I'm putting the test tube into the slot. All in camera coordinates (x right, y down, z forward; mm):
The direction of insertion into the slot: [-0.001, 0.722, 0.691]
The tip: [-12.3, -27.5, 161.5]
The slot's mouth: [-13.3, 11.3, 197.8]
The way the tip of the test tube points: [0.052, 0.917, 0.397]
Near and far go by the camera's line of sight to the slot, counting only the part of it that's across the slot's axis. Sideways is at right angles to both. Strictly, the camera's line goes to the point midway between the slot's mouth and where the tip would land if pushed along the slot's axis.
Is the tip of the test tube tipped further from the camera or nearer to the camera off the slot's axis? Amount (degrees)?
21° nearer

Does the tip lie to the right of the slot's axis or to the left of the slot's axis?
Right

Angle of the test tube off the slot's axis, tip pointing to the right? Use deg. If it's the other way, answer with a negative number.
1

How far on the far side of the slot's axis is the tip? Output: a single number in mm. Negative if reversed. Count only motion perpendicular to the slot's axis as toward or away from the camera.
0.5
